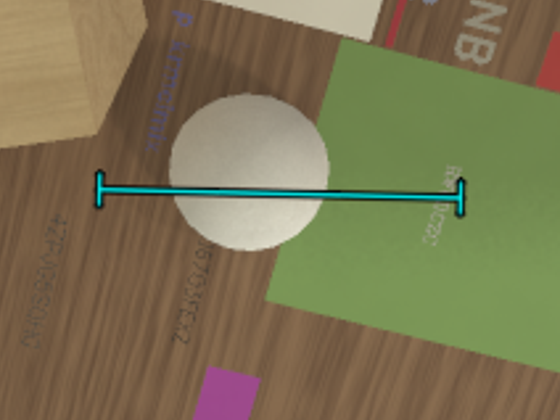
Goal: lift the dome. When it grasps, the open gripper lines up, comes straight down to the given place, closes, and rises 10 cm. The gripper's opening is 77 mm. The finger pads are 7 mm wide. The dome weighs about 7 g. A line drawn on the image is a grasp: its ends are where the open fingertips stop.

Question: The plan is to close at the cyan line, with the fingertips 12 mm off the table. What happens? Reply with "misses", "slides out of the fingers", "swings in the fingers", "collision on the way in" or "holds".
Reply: slides out of the fingers
